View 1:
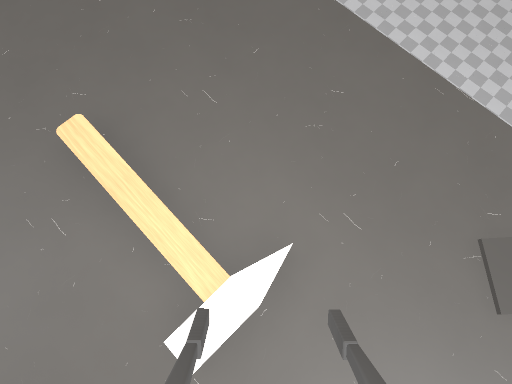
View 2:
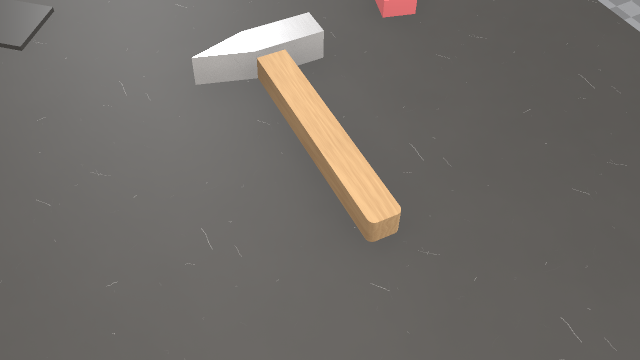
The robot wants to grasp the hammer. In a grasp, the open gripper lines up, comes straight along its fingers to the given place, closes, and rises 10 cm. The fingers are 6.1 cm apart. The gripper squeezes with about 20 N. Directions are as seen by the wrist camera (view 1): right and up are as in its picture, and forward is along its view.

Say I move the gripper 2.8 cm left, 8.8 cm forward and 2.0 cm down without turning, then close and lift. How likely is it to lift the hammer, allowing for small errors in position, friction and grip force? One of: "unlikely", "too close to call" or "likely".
too close to call
